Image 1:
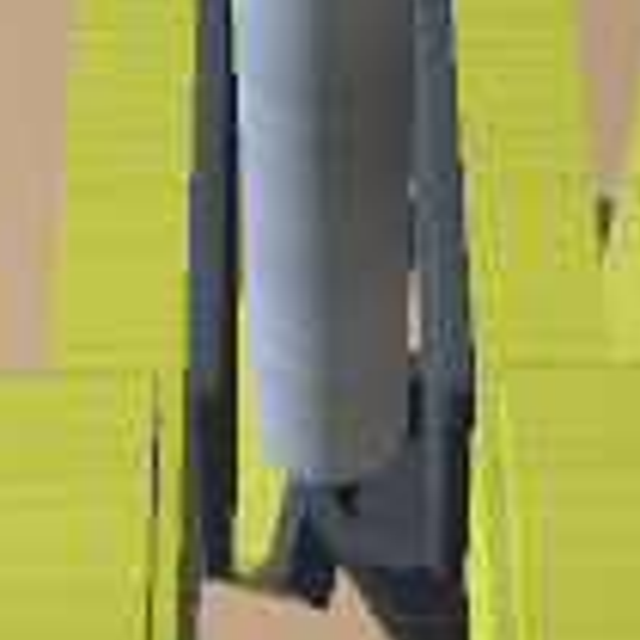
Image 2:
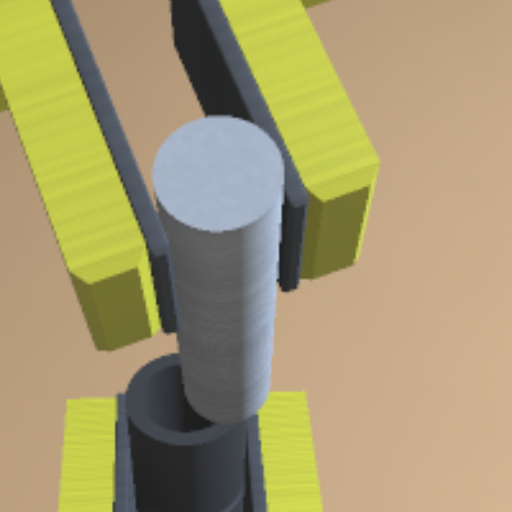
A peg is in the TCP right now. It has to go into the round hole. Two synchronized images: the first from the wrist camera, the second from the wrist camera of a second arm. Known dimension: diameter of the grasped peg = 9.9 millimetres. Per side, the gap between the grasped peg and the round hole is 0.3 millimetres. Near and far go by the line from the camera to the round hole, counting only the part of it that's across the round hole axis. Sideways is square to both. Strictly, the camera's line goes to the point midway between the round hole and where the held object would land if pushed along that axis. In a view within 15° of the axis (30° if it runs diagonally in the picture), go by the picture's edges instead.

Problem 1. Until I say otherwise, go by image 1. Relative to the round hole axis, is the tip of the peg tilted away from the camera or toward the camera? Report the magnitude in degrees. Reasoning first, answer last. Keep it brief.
Tip at (330,419)
30 mm back along its center line: (325,104)
If it were straight, that would be at (248,264)
The difference has a component of 121.2 px away from the camera
At about 16.83 px/mm, that's 121.2 / 16.83 = 7.2 mm
Its back end leans asin(7.2 / 30) = 14° that way, so its tip points toward the camera
Final answer: 14 degrees toward
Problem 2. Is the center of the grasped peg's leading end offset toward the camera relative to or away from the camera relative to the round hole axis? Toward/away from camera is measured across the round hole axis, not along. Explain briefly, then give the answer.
Image 1: tip at (330,419), round hole at (404,457)
Image 2: tip at (226,382), round hole at (186,397)
Let g be the gap along the axis, d the offset away from image 1's camera, and s the offset to the right in image 1
s ≈ -3.2 mm
In image 1 it looks 4.2 mm out along the axis: 0.29 g + 0.96 d + 0.03 s = 4.2
In image 2 it looks 1.5 mm out along the axis: 0.65 g - 0.58 d - 0.5 s = 1.5
Solving: g = 3.0 mm, d = 3.6 mm
Final answer: Away
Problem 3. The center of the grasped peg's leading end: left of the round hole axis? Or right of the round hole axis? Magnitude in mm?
3.2 mm left
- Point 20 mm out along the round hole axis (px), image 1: (362,365)
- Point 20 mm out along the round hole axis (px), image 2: (181,271)
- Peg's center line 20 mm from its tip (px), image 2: (223,311)
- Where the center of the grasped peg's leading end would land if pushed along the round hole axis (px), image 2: (226,399)
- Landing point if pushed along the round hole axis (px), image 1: (337,432)
